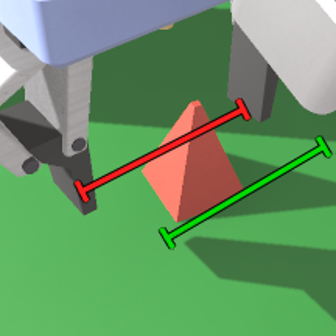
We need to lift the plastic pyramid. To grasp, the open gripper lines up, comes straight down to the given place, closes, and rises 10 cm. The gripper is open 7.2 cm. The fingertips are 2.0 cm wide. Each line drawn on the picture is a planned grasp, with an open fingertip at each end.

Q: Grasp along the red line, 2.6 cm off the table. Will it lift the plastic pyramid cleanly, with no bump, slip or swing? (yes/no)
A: yes
